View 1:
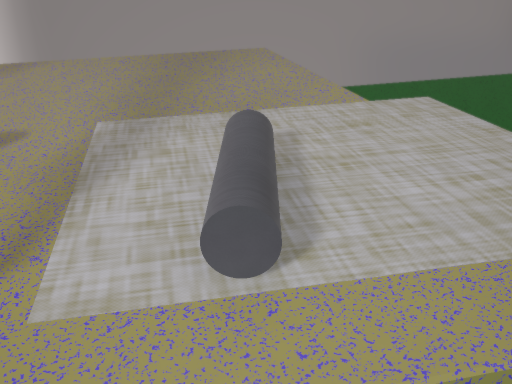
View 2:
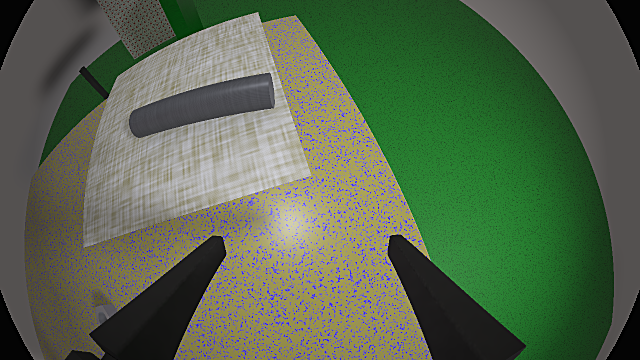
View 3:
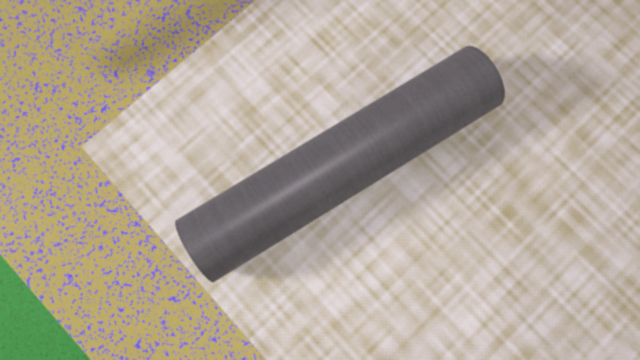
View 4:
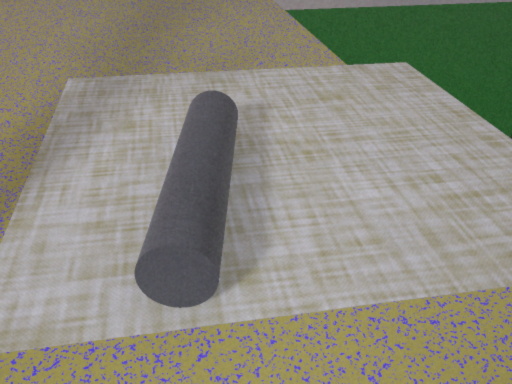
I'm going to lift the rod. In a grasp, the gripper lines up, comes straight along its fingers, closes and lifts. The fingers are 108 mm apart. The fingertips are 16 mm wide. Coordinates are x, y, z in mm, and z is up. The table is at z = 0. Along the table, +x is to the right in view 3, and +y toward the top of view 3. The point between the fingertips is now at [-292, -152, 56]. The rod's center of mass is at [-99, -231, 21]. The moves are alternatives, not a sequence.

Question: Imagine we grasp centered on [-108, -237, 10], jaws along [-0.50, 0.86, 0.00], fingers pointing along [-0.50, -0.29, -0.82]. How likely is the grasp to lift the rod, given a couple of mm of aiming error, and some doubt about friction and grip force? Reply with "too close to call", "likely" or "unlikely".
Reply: likely

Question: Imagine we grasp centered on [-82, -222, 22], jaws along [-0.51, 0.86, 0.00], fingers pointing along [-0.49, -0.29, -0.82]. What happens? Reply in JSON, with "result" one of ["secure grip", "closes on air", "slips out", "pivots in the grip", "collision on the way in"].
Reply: {"result": "secure grip"}

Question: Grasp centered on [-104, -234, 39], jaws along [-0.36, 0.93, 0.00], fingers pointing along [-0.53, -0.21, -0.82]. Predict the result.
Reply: It slips out of the fingers as they lift.

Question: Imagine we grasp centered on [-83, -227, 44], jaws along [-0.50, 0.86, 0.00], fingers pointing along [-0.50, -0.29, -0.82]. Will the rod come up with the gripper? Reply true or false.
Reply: false

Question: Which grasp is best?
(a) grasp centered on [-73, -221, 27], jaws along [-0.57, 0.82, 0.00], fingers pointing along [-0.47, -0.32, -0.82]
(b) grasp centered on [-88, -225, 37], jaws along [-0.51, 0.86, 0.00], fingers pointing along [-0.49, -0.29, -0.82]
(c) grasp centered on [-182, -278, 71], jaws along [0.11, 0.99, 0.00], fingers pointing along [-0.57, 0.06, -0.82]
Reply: (a)

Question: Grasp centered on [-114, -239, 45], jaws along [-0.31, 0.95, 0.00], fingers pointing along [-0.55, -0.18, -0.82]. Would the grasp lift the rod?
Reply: No

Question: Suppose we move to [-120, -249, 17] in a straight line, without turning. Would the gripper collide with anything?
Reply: Yes.

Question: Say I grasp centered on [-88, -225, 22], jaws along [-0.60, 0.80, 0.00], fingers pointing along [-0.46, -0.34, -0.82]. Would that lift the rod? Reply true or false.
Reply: true

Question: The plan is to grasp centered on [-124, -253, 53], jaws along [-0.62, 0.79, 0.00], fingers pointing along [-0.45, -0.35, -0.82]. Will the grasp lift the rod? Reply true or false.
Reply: false

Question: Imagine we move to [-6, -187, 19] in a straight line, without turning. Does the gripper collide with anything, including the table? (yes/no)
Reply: yes

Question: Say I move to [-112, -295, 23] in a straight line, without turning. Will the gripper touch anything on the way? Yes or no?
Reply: Yes

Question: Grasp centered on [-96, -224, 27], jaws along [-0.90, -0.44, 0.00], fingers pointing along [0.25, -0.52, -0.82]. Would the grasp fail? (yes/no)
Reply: yes

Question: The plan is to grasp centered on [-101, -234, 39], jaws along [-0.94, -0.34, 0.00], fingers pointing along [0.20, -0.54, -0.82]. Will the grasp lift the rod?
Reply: No
